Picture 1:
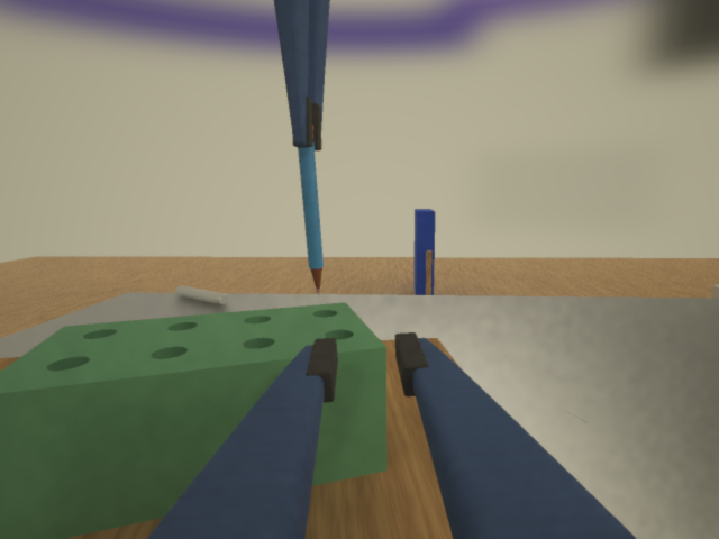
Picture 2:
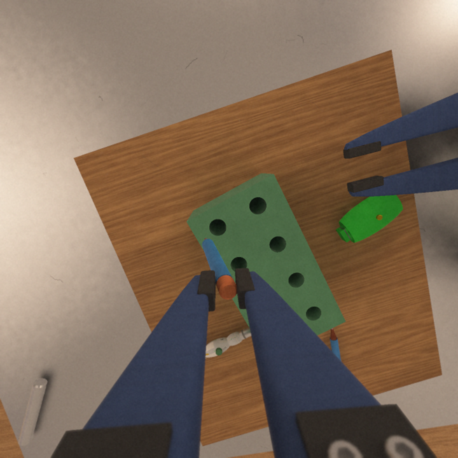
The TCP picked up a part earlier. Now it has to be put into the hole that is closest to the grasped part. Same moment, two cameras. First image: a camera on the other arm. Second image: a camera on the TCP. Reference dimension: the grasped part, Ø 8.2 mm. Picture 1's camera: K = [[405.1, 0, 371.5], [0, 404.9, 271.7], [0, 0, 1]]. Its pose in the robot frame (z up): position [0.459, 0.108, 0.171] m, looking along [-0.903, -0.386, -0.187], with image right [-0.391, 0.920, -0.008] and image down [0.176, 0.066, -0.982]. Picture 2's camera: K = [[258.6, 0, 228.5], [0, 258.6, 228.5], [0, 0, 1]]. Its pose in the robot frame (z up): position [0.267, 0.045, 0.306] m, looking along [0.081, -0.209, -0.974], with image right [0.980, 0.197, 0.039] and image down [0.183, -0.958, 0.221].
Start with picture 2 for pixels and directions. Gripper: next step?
Swing the part's rear end 9 degrees left, pivoting on its leading end. Move the part 9 mm right and 7 mm up in the image. Then push it straight in.
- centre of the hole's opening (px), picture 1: (325, 313)
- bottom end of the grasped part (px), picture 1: (318, 294)
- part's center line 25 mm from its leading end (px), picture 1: (315, 252)
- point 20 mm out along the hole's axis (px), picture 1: (324, 277)
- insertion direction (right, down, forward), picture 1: [0.01, 0.98, 0.19]
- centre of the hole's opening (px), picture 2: (217, 227)
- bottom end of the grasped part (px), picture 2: (205, 238)
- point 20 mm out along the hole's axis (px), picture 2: (217, 233)
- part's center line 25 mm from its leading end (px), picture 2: (209, 247)
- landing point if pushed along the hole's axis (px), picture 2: (205, 235)
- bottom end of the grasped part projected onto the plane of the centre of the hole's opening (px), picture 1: (319, 308)
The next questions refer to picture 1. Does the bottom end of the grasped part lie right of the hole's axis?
no
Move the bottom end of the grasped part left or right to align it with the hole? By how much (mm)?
right, 3 mm
